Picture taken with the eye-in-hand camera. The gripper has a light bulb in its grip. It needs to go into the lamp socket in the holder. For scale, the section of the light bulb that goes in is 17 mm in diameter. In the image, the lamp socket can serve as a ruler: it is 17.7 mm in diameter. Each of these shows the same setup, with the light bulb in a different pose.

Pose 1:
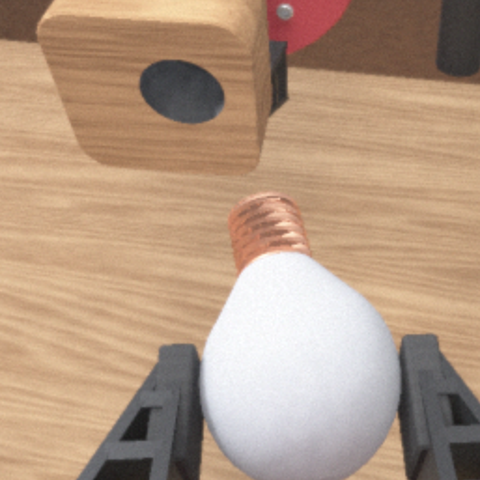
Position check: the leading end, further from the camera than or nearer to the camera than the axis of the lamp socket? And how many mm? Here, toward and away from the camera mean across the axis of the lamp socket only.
25 mm further
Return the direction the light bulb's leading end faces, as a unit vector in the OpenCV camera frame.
[-0.25, -0.69, 0.68]

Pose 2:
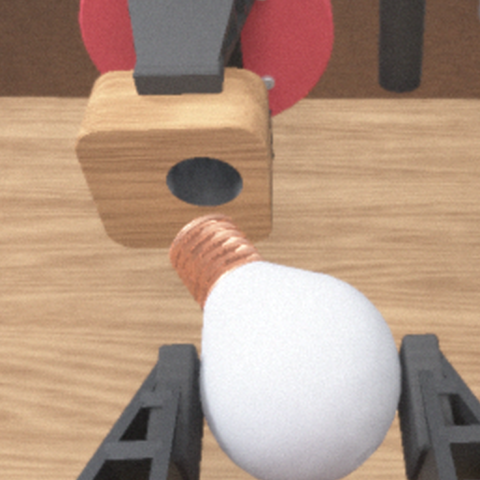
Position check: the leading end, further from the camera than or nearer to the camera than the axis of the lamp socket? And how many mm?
6 mm further
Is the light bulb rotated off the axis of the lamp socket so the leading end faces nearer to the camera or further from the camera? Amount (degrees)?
10° further
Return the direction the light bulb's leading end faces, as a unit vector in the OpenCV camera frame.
[-0.60, -0.54, 0.60]

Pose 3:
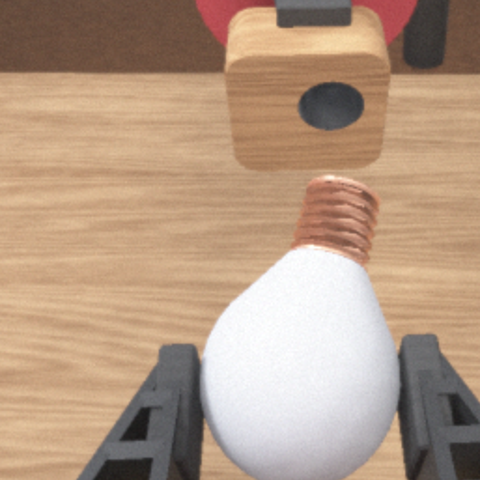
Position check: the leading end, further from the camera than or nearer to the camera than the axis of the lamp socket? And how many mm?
5 mm nearer
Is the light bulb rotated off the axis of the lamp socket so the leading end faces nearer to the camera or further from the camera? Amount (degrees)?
13° nearer
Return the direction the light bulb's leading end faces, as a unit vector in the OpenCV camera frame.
[0.23, -0.84, 0.50]

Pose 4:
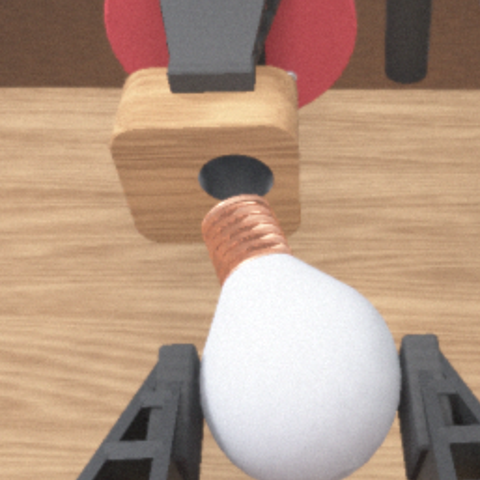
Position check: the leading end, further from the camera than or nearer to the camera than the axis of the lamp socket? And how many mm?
3 mm further
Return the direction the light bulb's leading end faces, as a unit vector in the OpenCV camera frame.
[-0.40, -0.67, 0.62]
